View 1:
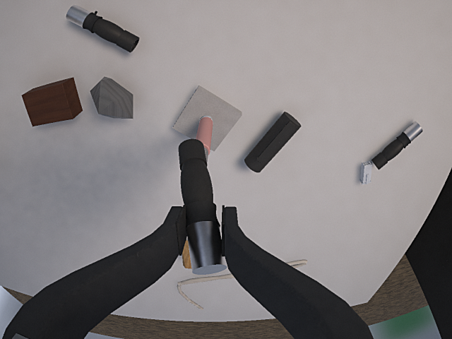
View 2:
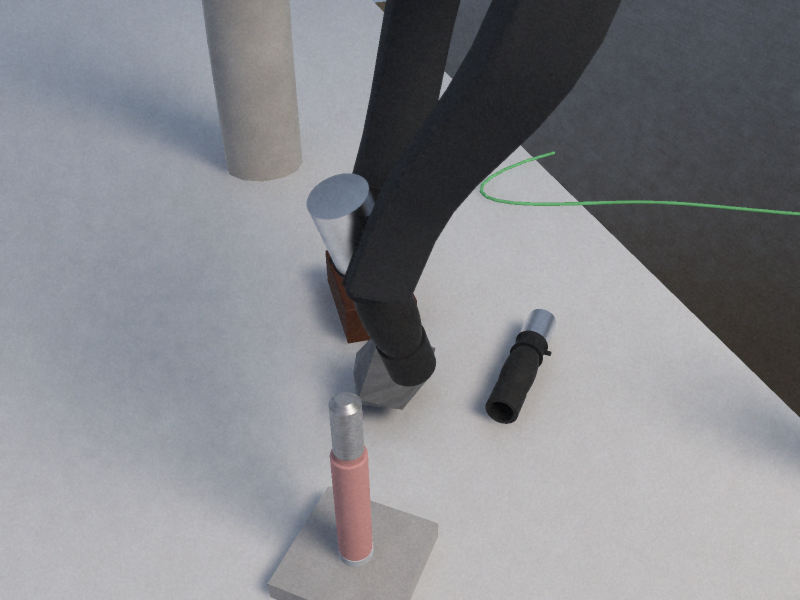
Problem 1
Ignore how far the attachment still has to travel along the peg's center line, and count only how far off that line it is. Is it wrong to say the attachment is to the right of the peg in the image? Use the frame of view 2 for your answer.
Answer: No

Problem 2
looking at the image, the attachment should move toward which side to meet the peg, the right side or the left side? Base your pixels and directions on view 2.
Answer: the left side

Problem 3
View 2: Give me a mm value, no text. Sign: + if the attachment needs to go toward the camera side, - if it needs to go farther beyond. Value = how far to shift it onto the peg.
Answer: 5.2

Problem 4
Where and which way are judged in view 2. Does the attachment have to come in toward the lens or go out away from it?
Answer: in

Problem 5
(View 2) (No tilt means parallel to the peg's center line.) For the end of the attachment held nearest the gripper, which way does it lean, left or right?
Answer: left

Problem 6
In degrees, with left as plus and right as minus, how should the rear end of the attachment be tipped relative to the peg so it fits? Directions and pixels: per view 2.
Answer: -15°

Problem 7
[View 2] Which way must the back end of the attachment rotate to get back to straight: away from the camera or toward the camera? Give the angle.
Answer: Away from the camera, 14°

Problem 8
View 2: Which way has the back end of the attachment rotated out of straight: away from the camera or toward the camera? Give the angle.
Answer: Toward the camera, 14°
